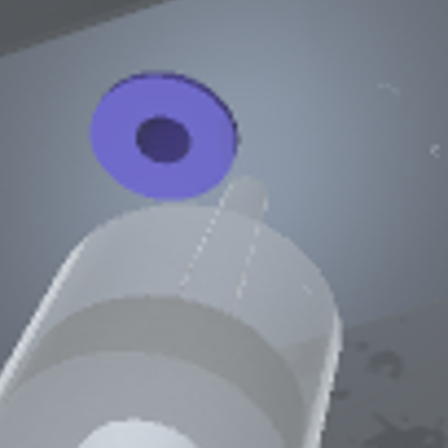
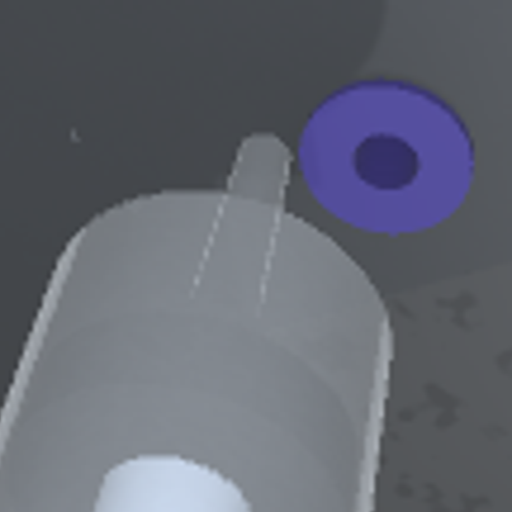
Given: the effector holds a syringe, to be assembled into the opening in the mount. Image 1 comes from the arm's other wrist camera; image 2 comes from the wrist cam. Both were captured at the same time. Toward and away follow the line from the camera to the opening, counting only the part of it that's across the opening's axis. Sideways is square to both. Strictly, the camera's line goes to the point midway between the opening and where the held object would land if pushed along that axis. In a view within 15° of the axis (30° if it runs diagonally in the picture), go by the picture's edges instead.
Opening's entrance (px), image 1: (163, 140)
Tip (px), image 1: (247, 194)
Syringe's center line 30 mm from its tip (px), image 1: (162, 417)
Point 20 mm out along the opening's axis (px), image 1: (104, 273)
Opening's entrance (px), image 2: (385, 162)
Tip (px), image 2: (265, 155)
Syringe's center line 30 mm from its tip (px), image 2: (190, 444)
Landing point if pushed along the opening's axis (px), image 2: (275, 126)
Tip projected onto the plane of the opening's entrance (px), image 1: (255, 170)
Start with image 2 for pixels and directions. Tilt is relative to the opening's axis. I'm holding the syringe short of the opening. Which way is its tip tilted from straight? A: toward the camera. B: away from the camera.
A
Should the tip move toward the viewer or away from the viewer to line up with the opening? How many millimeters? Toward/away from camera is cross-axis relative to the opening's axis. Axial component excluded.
Away, 0.4 mm
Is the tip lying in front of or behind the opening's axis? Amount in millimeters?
In front, 0.4 mm
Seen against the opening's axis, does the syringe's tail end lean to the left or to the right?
Right
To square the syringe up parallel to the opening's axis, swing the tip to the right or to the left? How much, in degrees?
Right, 2 degrees
